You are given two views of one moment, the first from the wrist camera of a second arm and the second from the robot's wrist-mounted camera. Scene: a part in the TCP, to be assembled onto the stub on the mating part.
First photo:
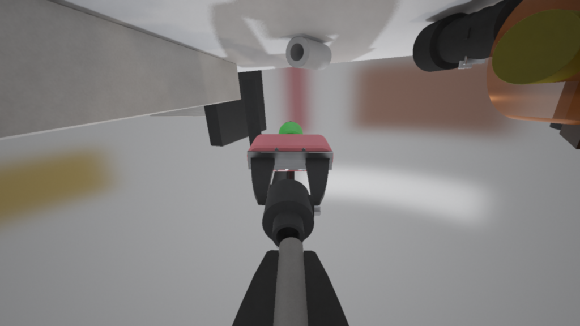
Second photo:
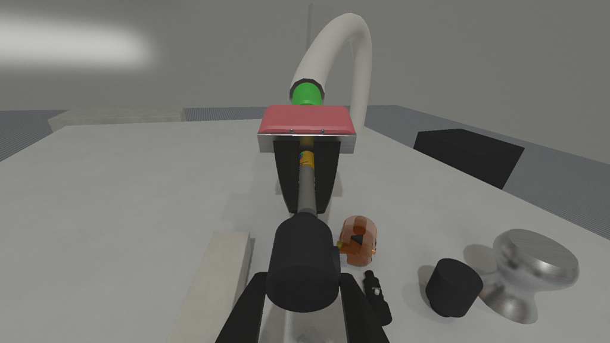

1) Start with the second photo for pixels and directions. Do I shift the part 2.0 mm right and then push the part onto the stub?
No. Swing the part's rear end 3° to the far side, pivoting on its leading end. Then make that move, and slide it straight on.

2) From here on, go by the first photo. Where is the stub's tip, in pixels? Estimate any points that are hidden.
(291, 246)

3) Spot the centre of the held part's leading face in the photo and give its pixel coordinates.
(288, 237)

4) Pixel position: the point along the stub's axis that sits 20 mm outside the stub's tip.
(291, 225)

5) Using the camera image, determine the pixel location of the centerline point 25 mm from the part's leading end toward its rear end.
(288, 215)

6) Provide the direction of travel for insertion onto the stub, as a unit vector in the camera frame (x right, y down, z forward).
[-0.01, 0.38, -0.93]

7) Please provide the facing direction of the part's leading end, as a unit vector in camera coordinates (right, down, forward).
[0.01, 0.34, -0.94]

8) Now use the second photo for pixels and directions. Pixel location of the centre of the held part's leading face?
(304, 223)

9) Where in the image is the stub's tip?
(307, 215)

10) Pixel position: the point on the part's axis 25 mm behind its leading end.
(303, 251)

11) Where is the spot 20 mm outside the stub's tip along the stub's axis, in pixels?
(307, 235)

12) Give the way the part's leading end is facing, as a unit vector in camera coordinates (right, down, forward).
[0.02, -0.46, 0.89]

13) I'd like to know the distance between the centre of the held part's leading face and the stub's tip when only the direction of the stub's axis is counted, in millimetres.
8.6

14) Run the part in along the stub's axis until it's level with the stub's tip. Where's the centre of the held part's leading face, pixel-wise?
(304, 215)

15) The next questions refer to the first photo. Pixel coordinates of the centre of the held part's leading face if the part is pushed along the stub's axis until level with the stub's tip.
(287, 246)

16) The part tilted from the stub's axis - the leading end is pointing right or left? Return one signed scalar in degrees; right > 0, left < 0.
1
